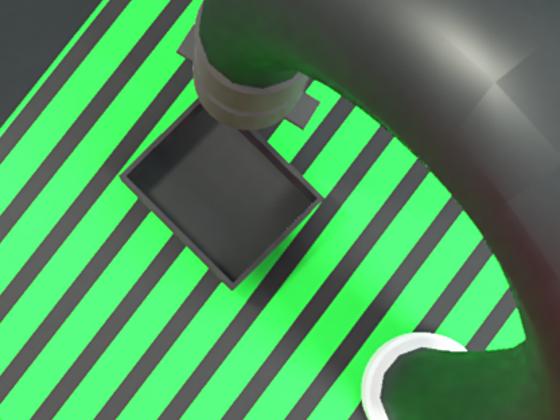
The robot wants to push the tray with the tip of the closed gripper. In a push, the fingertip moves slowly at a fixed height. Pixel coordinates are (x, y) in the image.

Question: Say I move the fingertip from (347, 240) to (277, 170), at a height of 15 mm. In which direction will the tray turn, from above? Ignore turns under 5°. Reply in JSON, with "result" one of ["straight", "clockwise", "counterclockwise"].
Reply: {"result": "counterclockwise"}
